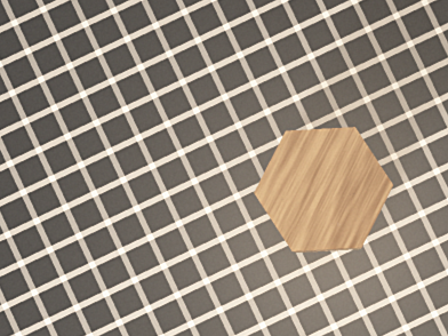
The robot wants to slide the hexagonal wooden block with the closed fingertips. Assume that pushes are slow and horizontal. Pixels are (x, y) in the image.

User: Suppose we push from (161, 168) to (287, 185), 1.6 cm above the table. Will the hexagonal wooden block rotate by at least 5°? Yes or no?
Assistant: No
